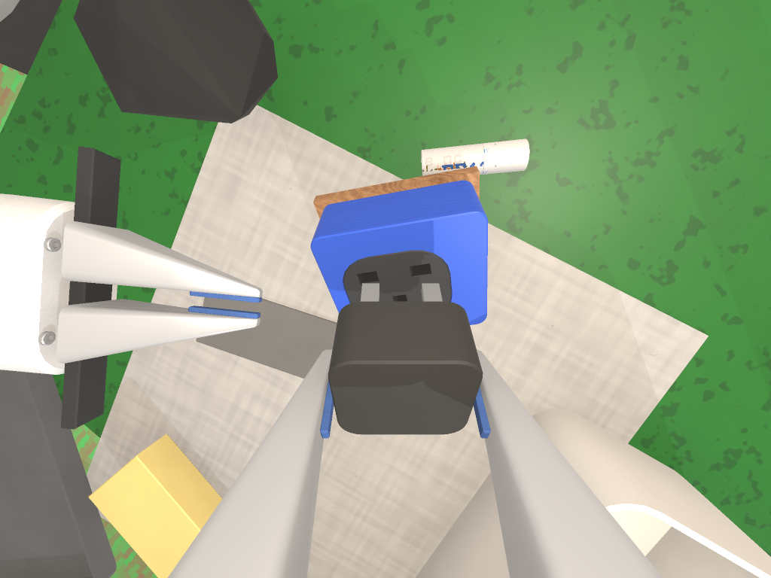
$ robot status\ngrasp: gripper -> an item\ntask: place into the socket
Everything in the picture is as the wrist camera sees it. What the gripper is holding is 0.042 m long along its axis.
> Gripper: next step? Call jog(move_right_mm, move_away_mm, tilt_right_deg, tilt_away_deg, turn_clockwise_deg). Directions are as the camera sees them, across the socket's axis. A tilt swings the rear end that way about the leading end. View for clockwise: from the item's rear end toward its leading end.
jog(-0.6, 3.8, -1, 1, -11)
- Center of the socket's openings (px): (398, 291)
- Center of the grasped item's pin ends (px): (399, 305)
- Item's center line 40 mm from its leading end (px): (403, 398)
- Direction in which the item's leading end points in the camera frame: [0.00, -0.65, 0.76]
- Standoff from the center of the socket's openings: 12.3 mm
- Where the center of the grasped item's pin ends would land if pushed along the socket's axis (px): (399, 284)
